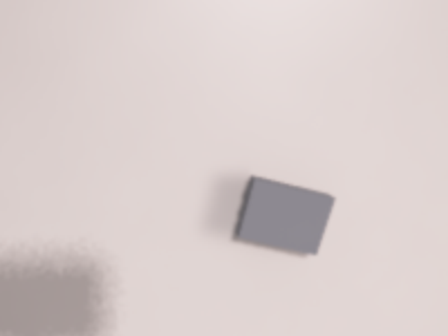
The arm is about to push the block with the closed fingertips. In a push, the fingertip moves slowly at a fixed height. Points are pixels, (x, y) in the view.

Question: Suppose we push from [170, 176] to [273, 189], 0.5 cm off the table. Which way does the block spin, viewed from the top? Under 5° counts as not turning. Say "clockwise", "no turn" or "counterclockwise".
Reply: clockwise
